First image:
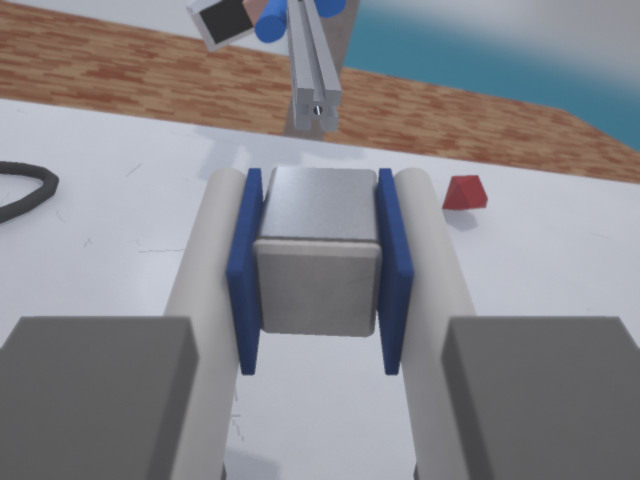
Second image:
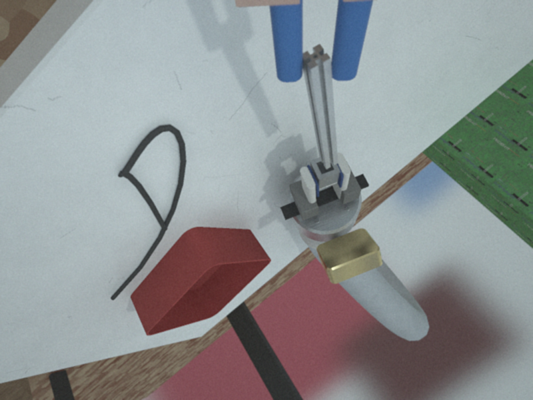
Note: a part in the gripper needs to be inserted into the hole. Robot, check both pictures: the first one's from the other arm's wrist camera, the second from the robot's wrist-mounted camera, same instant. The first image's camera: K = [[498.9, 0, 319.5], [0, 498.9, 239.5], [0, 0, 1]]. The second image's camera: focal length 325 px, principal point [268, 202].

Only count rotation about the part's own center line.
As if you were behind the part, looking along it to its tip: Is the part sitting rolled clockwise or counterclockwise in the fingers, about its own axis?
counterclockwise
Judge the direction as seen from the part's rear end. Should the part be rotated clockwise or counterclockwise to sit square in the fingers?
clockwise
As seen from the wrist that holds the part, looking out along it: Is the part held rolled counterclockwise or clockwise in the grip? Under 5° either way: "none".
counterclockwise
